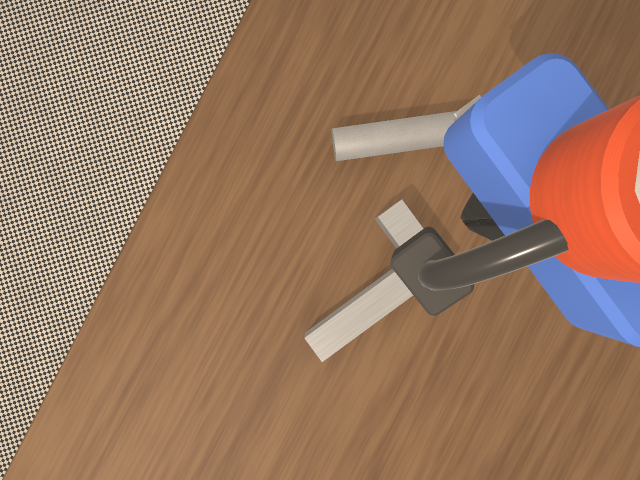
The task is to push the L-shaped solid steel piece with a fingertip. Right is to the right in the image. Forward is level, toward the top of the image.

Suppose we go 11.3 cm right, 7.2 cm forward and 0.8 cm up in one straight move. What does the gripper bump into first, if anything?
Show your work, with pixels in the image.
Path of the gripper's tip: [467, 221] to [621, 124]
Height above the table: 1.3 cm to 2.1 cm
Nothing is in the way.
Answer: Nothing
